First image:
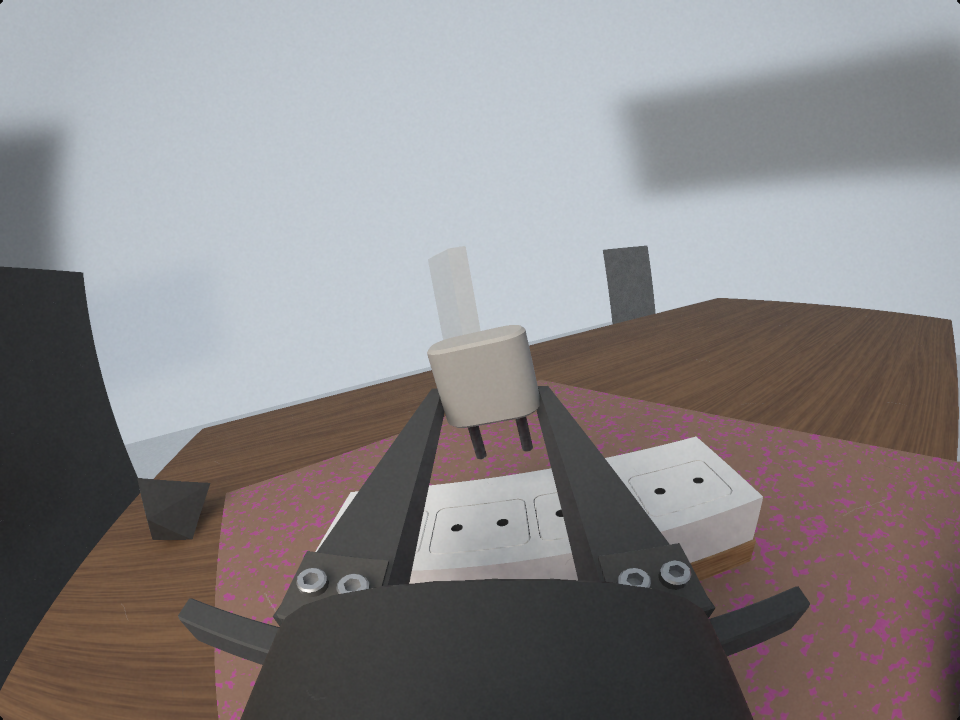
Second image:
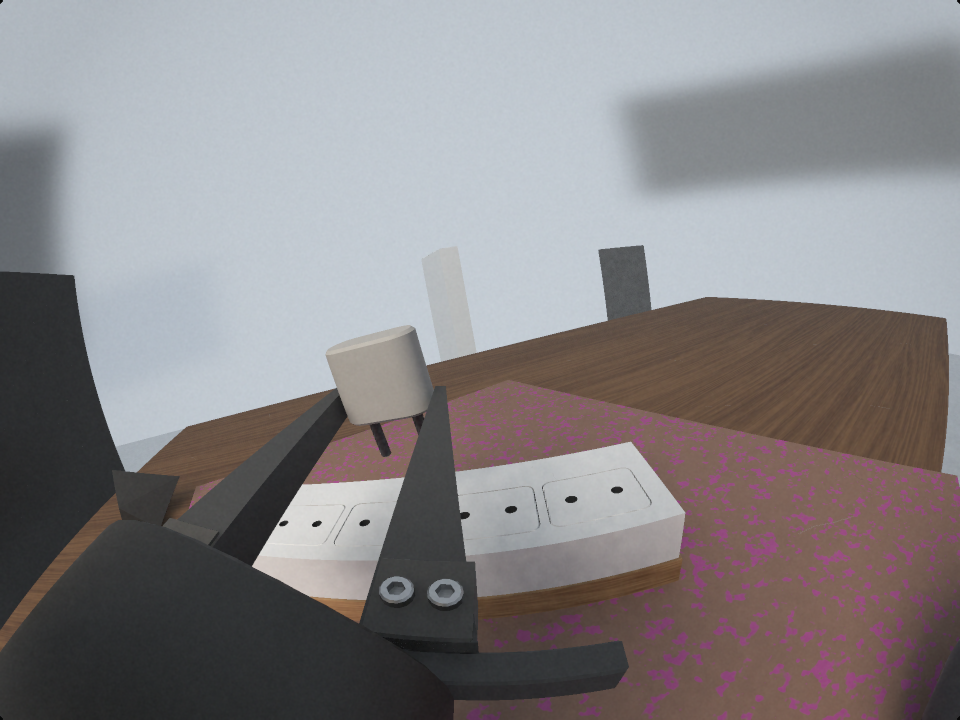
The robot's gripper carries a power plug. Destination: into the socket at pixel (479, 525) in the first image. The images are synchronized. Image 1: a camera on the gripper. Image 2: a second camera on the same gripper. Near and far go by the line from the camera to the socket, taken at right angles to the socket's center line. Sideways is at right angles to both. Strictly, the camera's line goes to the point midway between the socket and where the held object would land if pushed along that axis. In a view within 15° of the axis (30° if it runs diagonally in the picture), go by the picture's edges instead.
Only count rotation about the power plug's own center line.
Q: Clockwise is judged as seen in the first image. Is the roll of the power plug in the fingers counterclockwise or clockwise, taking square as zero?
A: clockwise
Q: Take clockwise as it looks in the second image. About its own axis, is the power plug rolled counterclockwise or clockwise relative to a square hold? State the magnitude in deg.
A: clockwise, 5 deg
